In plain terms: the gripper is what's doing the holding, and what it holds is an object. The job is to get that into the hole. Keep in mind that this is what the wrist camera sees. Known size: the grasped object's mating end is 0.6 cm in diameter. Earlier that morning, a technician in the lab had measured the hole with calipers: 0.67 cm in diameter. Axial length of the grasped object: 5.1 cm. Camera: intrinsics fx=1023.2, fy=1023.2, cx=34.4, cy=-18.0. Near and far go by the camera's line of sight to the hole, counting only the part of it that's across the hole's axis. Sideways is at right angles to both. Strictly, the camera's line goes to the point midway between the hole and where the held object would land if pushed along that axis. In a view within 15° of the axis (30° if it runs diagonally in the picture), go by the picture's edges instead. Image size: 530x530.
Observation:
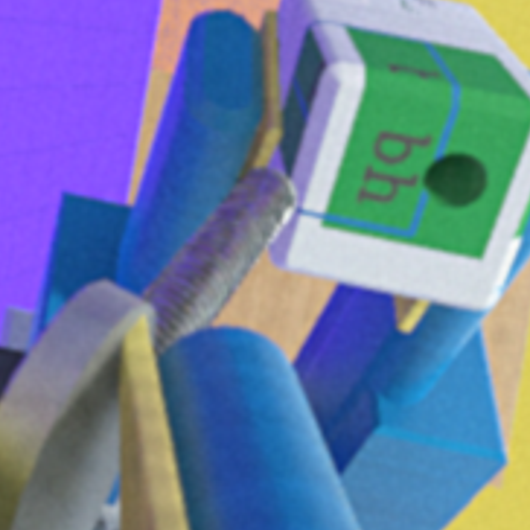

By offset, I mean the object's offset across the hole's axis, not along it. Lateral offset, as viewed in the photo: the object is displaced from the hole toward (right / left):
Left
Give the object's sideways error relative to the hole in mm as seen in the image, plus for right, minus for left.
-17.9 mm
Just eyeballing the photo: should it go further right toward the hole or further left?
It should go further right.
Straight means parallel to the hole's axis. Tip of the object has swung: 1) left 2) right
2
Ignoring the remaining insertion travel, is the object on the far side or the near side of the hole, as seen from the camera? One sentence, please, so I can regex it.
It is on the near side.
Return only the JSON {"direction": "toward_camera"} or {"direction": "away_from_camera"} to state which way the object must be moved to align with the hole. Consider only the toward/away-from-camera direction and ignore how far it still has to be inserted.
{"direction": "away_from_camera"}
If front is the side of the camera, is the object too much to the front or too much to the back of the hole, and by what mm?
Too much to the front, 9.7 mm.
